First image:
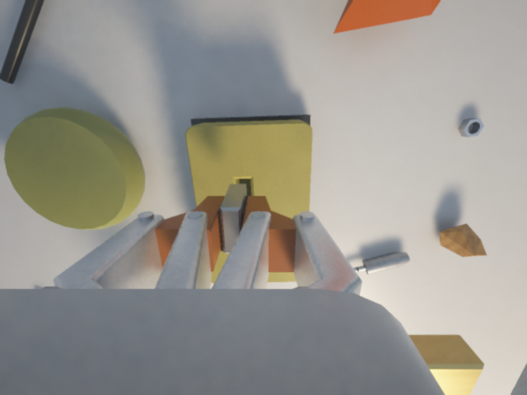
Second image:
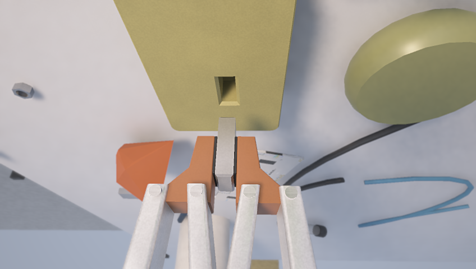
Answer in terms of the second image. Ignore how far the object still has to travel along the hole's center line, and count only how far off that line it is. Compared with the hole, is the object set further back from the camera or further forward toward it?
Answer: Further back

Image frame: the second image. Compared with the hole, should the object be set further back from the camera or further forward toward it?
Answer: Further forward

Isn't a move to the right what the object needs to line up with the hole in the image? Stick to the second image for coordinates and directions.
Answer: No

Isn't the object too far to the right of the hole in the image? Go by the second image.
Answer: Yes
